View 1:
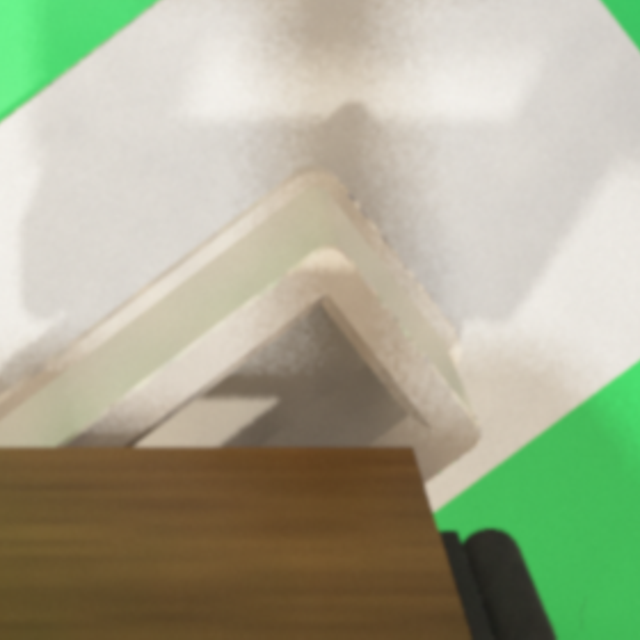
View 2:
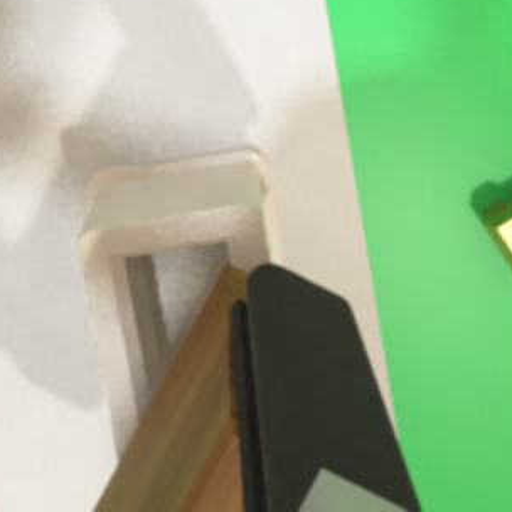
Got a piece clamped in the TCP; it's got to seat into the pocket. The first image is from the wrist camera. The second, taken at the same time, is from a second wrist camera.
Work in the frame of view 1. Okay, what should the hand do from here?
Turn the piece 37 degrees counterclockwise, as seen from its rear end. Then slide it straight in.

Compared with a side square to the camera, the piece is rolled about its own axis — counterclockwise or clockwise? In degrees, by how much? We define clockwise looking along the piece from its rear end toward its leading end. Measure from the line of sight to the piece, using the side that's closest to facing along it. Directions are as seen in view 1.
Counterclockwise, 2 degrees

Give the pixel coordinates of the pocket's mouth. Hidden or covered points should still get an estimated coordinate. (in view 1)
[201, 496]

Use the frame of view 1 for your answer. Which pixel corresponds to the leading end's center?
[200, 509]

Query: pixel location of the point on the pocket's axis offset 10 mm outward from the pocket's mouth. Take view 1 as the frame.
[200, 576]

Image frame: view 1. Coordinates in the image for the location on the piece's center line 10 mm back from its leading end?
[198, 592]

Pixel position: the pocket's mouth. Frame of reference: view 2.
[201, 405]

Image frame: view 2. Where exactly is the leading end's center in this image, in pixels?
[200, 415]

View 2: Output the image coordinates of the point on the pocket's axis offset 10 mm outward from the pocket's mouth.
[199, 464]

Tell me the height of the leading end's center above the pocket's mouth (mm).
2 mm

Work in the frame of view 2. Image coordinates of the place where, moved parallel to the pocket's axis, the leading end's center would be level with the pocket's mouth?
[201, 406]

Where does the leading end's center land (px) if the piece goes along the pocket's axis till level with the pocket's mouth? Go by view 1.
[200, 497]
